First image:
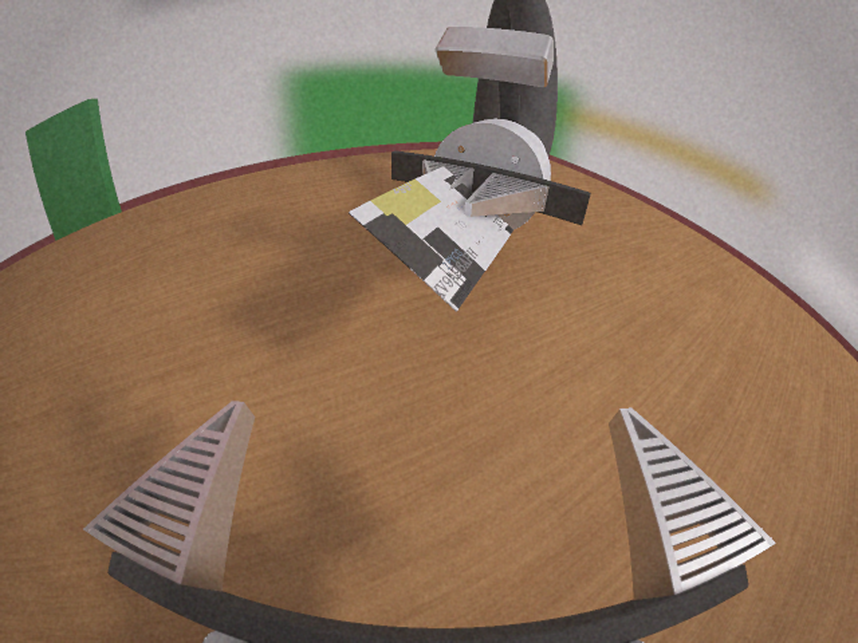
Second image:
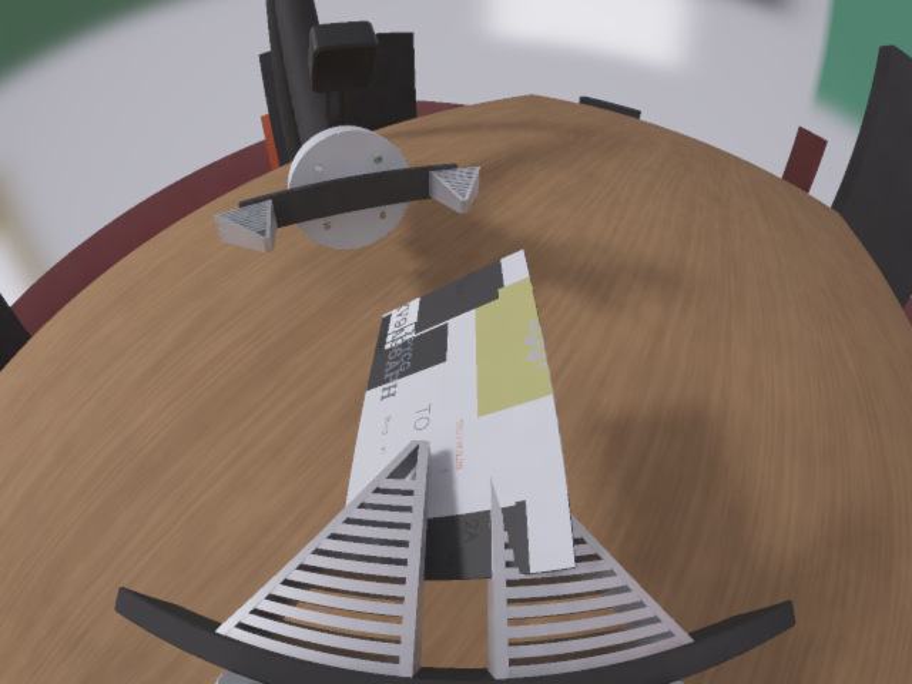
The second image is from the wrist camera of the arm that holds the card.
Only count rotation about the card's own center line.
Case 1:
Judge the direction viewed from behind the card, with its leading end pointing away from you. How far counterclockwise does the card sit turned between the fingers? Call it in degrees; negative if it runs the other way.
31
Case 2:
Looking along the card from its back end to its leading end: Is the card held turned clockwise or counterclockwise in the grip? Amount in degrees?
31° counterclockwise
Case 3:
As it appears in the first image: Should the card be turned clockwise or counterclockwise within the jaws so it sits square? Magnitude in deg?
31° counterclockwise
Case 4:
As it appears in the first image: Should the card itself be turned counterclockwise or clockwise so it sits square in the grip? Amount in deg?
31° counterclockwise
